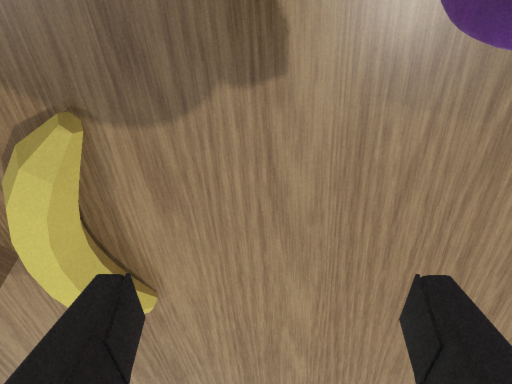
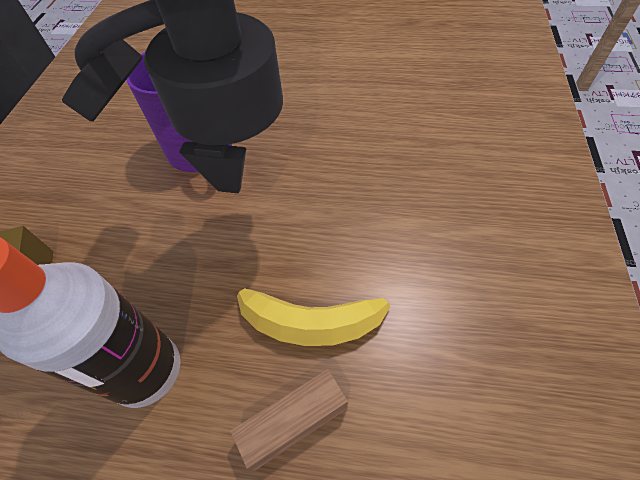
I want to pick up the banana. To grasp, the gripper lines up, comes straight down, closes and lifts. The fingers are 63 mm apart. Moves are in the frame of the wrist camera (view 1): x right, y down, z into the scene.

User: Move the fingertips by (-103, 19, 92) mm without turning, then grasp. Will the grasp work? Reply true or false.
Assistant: false
